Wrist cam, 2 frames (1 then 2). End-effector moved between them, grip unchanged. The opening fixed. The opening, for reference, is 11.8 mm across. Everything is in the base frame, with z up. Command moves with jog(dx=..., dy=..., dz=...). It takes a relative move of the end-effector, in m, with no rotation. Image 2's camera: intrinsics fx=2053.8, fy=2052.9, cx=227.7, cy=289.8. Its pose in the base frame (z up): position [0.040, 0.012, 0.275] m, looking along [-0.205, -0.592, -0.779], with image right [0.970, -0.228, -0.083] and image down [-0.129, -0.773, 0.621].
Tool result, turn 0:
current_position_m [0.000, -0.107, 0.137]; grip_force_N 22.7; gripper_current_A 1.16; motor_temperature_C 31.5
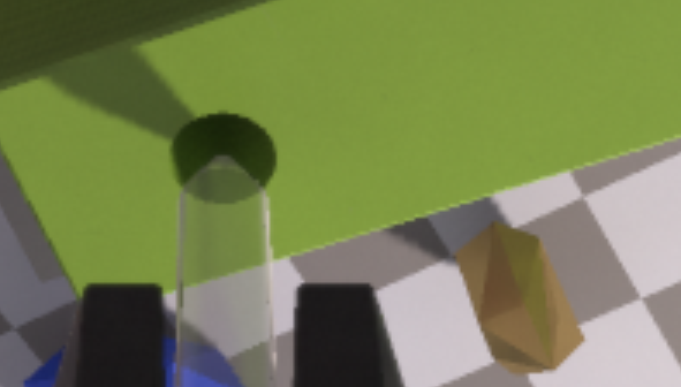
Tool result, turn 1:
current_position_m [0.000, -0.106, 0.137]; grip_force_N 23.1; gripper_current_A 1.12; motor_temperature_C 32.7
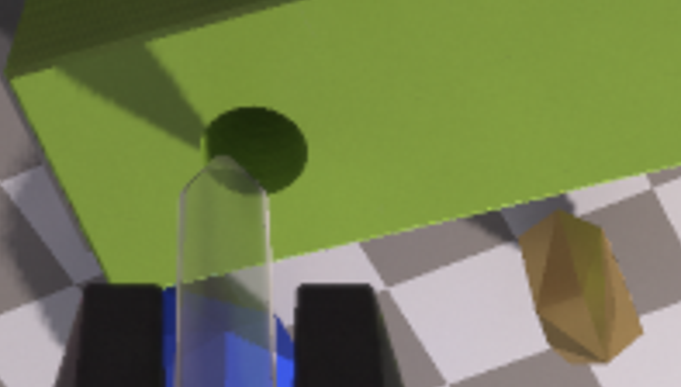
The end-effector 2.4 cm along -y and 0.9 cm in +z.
jog(dx=0.000, dy=-0.024, dz=0.009)
